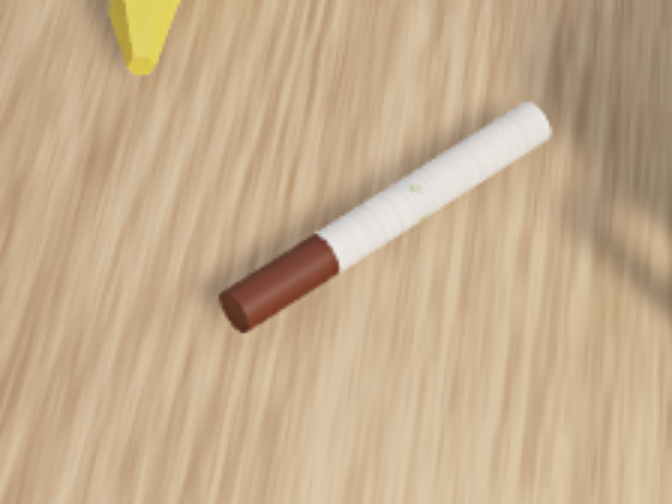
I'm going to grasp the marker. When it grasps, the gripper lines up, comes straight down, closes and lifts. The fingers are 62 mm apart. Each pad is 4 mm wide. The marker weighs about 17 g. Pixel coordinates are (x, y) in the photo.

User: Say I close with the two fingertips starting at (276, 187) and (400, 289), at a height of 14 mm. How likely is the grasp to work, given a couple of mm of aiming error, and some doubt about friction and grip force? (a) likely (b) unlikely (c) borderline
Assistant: b
